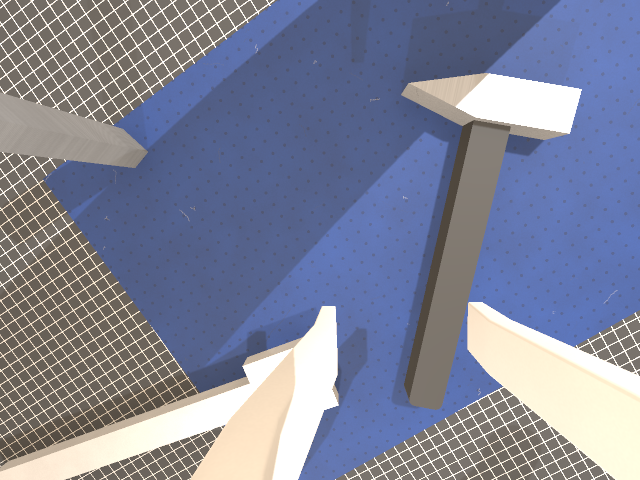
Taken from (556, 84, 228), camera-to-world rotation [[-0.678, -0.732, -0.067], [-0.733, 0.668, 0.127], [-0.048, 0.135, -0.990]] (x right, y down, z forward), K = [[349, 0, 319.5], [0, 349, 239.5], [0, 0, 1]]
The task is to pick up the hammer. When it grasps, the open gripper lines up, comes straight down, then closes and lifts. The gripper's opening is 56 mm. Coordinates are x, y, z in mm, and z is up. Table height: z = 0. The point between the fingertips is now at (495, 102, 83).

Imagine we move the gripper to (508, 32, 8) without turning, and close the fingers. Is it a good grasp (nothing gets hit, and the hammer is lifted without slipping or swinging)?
Yes

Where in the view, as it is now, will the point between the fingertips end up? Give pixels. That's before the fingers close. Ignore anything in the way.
(451, 192)

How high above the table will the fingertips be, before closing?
8 mm

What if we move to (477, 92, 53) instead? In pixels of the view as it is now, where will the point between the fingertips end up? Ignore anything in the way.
(428, 316)

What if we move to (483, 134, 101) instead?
(368, 419)
